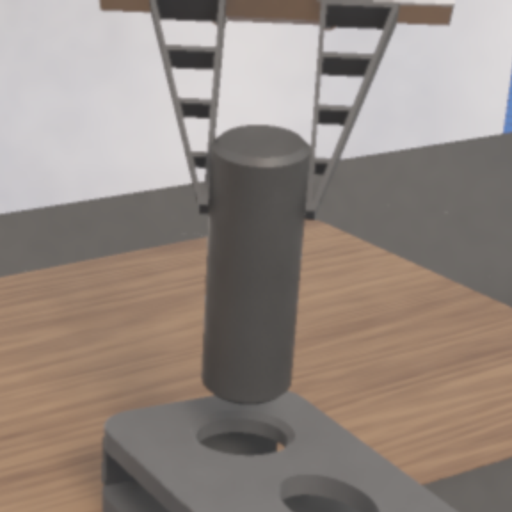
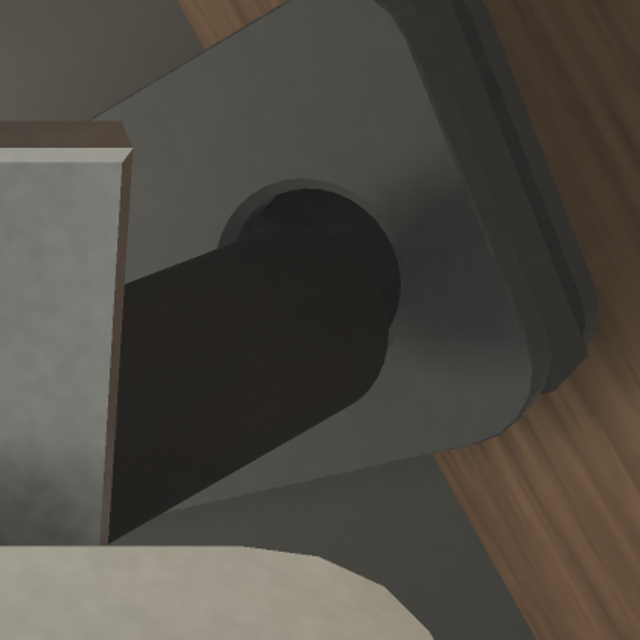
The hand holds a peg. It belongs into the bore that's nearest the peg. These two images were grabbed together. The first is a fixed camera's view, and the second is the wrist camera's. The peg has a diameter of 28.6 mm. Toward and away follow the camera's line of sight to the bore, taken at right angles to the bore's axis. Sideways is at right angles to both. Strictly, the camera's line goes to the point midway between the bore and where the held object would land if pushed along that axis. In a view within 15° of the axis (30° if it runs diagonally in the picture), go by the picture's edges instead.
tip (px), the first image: (246, 384)
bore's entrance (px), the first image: (242, 432)
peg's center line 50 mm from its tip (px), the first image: (255, 240)
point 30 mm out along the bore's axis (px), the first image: (248, 344)
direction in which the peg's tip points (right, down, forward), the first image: [-0.01, 0.81, 0.58]
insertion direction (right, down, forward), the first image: [-0.03, 0.87, 0.48]
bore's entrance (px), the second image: (306, 283)
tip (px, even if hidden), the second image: (306, 318)
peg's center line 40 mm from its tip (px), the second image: (129, 402)
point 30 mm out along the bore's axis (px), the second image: (207, 342)
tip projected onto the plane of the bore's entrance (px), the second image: (347, 292)
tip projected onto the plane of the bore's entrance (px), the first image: (243, 423)
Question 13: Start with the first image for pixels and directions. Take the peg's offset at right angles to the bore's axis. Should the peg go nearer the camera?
Yes
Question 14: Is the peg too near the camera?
No
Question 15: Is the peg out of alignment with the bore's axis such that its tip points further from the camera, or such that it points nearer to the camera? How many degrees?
further, 7°
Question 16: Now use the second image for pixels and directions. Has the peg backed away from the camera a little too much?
No
